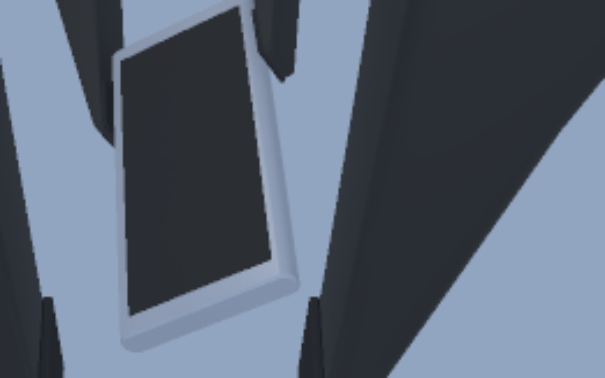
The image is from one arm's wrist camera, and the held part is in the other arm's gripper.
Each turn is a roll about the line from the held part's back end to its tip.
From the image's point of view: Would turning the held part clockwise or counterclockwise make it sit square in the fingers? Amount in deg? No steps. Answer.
0 deg
